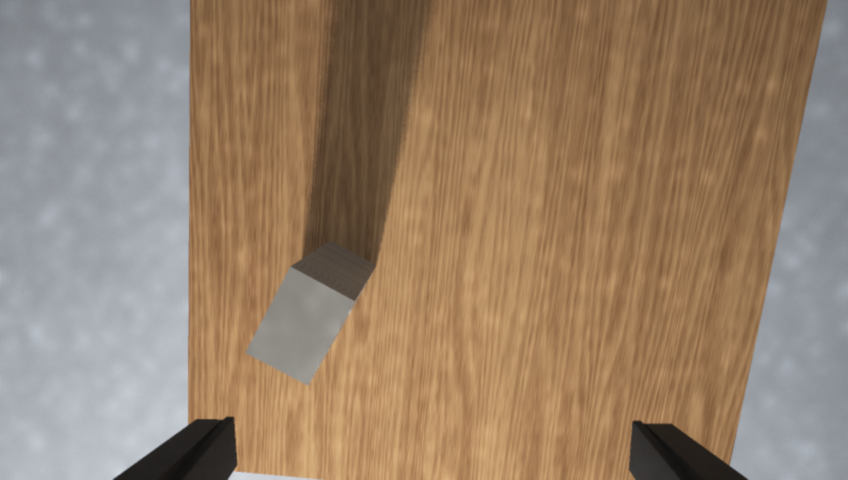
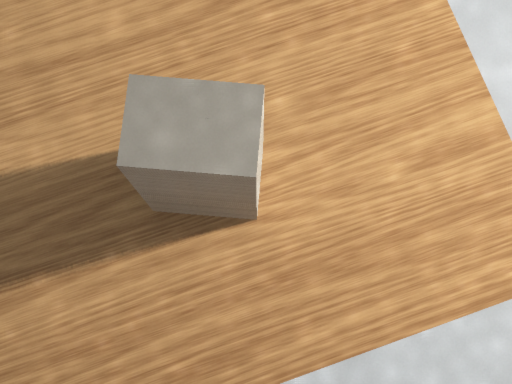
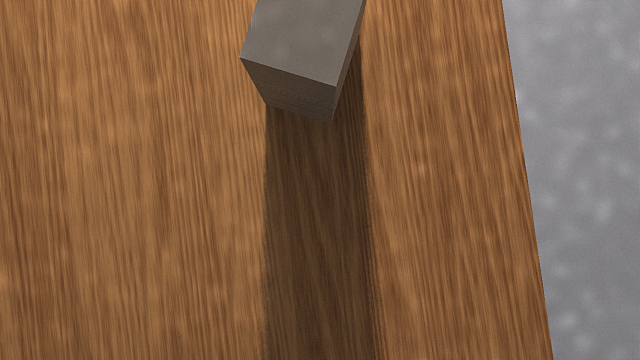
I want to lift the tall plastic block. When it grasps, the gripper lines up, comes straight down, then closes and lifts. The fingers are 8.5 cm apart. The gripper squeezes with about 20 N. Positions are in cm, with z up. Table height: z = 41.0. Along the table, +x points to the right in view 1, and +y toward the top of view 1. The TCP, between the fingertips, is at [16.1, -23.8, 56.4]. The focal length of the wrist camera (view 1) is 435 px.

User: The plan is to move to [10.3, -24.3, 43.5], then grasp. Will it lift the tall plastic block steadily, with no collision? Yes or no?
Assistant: Yes

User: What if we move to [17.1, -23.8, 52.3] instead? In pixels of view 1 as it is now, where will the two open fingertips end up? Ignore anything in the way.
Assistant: [325, 361] and [602, 363]

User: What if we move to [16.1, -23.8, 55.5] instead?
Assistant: [253, 417] and [612, 421]
